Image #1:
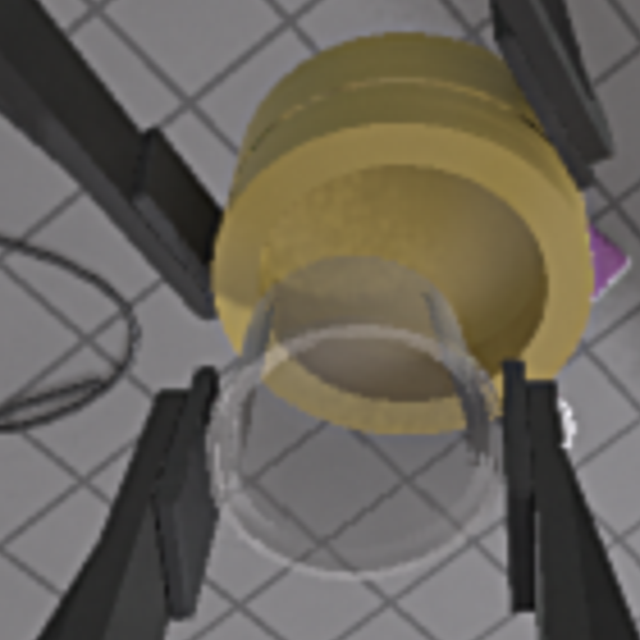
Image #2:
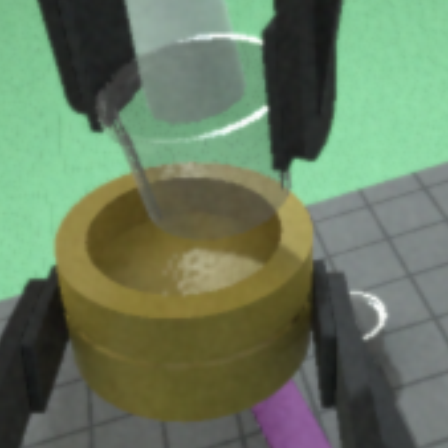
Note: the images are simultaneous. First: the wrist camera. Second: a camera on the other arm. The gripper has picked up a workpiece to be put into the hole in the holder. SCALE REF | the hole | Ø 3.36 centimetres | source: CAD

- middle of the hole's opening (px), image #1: [403, 289]
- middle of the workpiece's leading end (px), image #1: [352, 352]
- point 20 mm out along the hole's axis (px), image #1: [397, 400]
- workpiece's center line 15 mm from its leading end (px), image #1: [356, 425]
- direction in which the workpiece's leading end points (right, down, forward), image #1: [-0.09, -0.43, 0.90]
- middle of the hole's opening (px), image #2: [184, 230]
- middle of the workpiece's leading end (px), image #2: [218, 190]
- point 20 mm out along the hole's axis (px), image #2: [175, 129]
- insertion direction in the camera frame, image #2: [0.03, 0.84, 0.54]
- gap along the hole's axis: 8.0 mm
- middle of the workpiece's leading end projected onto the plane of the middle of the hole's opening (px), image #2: [220, 228]
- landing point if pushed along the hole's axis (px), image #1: [356, 311]
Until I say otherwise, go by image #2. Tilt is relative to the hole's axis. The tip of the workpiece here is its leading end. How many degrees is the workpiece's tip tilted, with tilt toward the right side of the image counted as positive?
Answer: 8°
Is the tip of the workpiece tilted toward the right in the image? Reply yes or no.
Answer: yes
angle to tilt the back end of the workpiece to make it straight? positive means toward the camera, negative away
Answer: -4°
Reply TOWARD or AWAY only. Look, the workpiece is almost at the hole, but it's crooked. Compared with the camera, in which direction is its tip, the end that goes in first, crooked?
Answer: AWAY
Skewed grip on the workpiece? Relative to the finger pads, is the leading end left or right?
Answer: right
